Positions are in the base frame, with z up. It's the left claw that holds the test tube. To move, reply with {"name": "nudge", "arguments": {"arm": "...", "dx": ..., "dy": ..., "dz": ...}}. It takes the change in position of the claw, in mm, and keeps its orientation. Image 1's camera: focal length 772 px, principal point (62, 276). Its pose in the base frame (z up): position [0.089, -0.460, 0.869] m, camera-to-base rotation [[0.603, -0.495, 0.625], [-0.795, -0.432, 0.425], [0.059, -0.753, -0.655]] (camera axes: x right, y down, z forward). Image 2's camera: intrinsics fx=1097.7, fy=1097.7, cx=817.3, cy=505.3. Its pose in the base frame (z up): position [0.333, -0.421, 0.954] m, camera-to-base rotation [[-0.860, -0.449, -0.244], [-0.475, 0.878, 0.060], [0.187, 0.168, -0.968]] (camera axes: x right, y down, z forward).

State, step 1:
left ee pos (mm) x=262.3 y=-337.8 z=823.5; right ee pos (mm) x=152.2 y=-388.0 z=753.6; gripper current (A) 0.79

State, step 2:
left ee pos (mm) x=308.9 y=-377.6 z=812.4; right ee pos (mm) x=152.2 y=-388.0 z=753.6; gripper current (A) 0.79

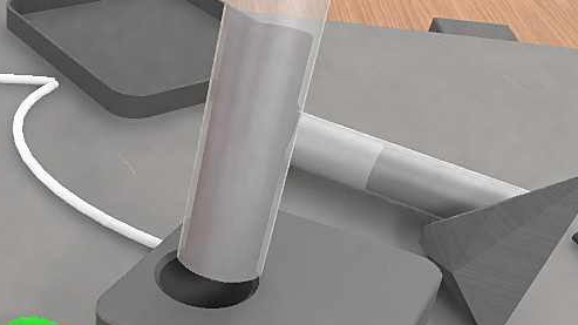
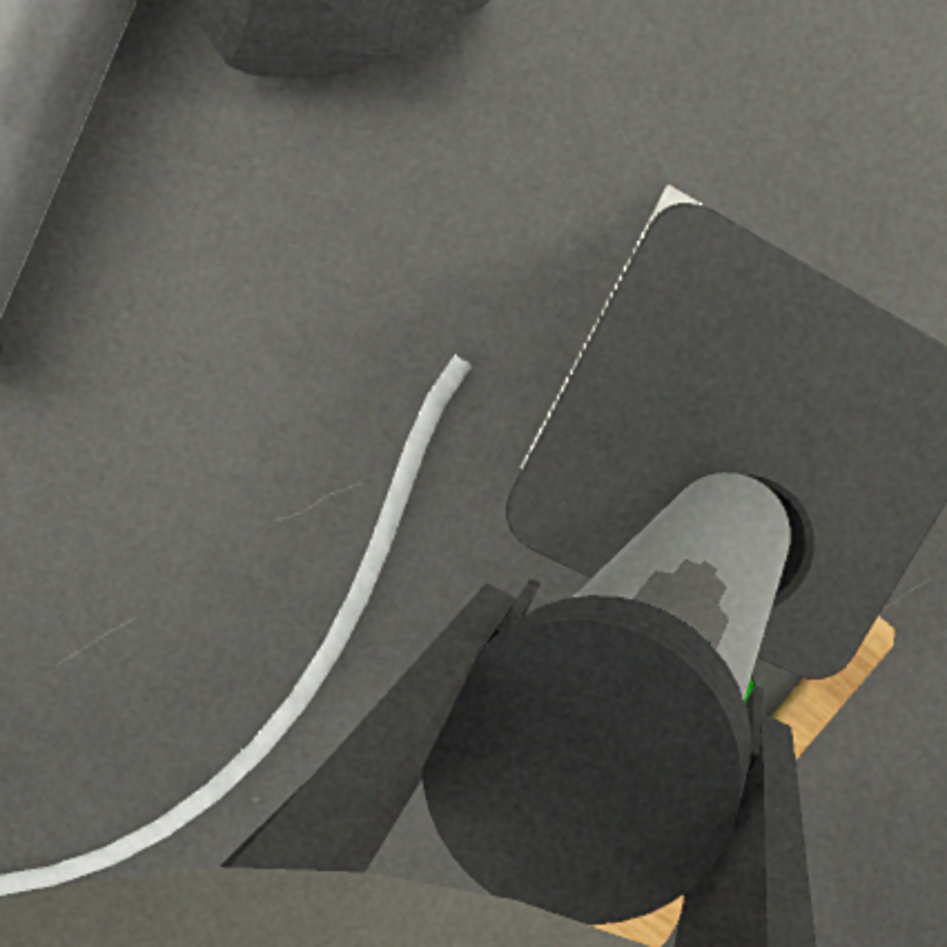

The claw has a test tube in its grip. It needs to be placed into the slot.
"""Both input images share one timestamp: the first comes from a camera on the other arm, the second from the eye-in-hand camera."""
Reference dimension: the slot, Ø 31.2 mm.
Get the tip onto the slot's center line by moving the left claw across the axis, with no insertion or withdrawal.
{"name": "nudge", "arguments": {"arm": "left", "dx": -4.7, "dy": 2.1, "dz": -0.2}}

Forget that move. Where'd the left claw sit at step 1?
x=262.3 y=-337.8 z=823.5
